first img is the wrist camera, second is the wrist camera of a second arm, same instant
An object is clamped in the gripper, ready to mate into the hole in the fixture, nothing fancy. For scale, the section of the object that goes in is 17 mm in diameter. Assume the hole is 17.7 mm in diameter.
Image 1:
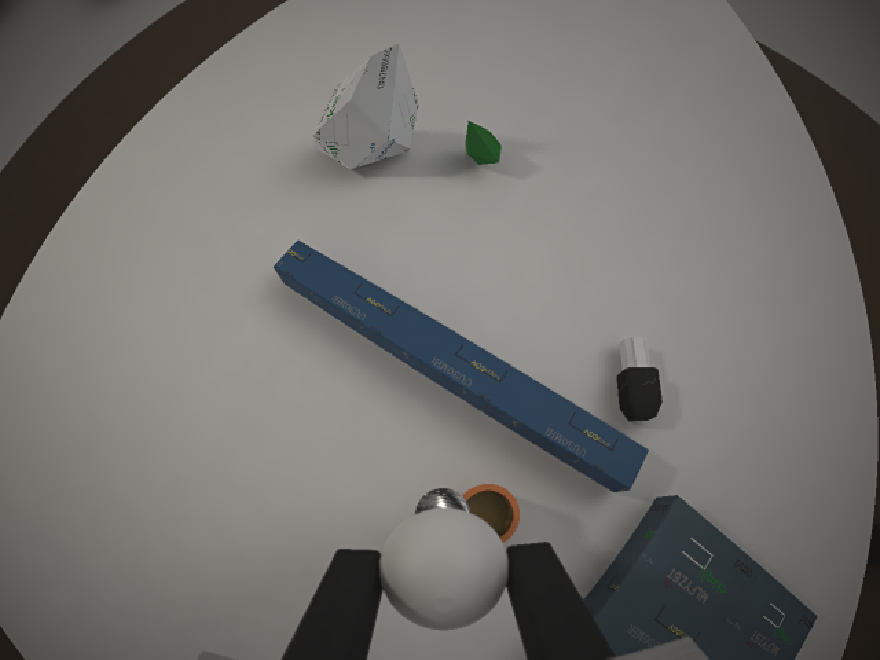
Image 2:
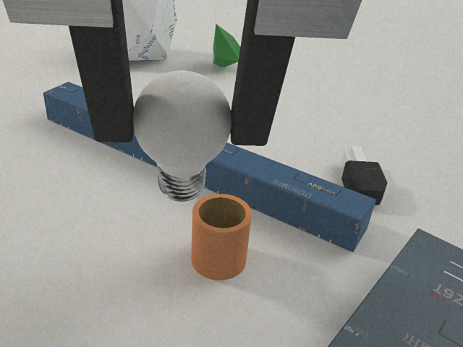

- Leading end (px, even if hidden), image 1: (442, 511)
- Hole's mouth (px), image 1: (487, 515)
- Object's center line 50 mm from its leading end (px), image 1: (445, 604)
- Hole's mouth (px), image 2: (222, 212)
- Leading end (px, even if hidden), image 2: (181, 182)
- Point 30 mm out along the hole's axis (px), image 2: (227, 144)
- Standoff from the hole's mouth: 11.6 mm
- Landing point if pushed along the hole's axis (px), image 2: (181, 207)
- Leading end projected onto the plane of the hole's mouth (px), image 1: (442, 510)
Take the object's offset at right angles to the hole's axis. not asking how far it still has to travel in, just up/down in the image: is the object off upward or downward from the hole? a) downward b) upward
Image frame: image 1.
b
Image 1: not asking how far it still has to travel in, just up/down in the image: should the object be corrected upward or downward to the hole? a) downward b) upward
a
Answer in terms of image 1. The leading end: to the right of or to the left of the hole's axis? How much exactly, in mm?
Left, 15.4 mm
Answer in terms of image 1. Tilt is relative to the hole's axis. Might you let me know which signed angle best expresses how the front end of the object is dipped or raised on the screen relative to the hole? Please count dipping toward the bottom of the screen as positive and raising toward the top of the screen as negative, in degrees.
-22°
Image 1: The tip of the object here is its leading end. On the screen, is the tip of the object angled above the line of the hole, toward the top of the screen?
Yes
